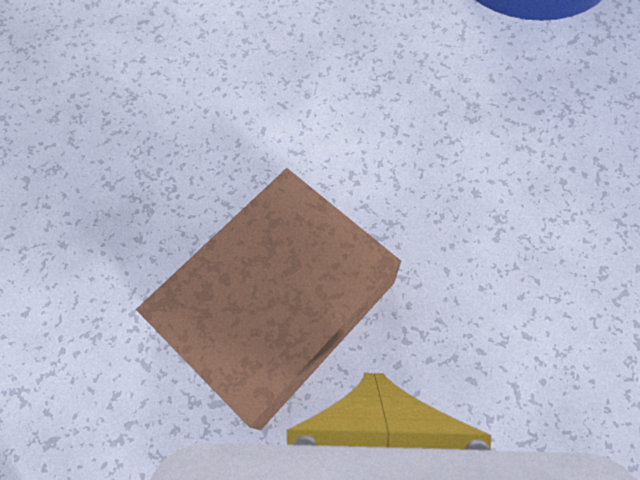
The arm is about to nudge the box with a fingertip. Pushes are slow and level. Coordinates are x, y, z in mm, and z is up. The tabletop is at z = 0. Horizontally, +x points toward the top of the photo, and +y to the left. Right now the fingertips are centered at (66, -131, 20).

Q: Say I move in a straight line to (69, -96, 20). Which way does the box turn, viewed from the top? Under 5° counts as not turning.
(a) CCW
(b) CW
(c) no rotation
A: b

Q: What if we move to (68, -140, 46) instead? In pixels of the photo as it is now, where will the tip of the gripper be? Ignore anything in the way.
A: (409, 361)

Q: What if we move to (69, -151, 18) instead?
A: (437, 372)

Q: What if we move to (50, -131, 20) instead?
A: (375, 439)

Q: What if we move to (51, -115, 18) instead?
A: (320, 434)

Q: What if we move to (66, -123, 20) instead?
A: (344, 382)

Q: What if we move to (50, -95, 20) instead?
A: (253, 437)
